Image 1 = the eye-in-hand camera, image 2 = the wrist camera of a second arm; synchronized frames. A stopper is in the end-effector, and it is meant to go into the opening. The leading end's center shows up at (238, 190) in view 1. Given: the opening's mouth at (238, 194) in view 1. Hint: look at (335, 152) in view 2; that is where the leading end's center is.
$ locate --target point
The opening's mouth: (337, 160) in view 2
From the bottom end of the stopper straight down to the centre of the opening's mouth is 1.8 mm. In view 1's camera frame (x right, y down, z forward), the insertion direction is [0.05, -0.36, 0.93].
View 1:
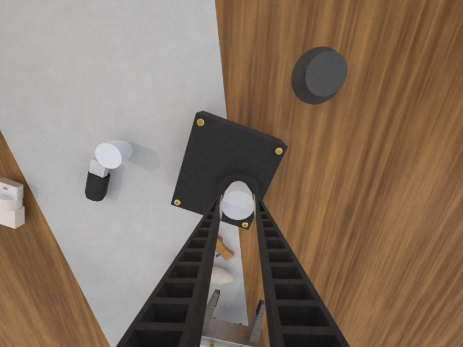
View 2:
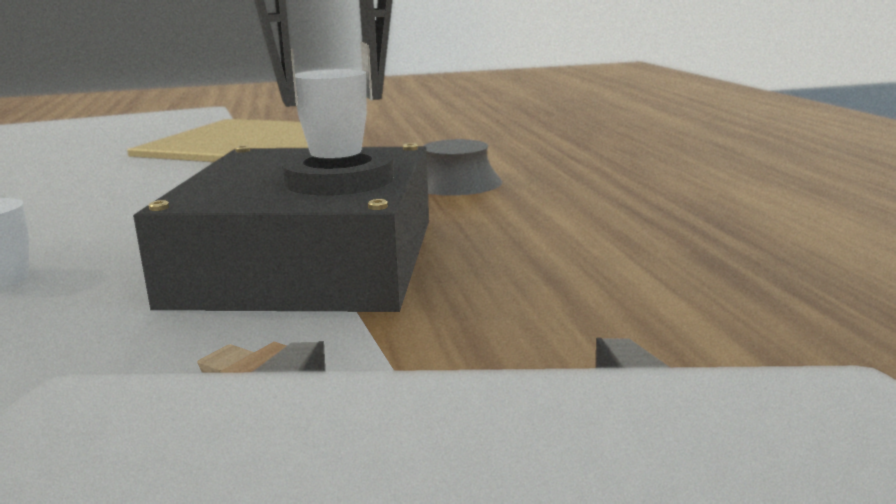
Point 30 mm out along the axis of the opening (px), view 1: (237, 213)
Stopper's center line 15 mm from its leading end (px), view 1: (238, 198)
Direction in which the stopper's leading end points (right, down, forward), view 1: [0.05, -0.36, 0.93]
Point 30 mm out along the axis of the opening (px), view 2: (329, 65)
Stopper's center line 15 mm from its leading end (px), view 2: (332, 106)
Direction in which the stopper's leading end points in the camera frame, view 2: [0.03, 0.94, 0.35]
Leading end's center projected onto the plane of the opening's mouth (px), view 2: (336, 157)
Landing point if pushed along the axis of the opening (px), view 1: (238, 189)
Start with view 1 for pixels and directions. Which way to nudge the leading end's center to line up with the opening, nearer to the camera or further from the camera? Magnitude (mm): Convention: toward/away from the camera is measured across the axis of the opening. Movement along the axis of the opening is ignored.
4.5 mm further
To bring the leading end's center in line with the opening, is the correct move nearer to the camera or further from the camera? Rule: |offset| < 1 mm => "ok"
Further
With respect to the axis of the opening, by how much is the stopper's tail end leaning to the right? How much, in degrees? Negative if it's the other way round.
0
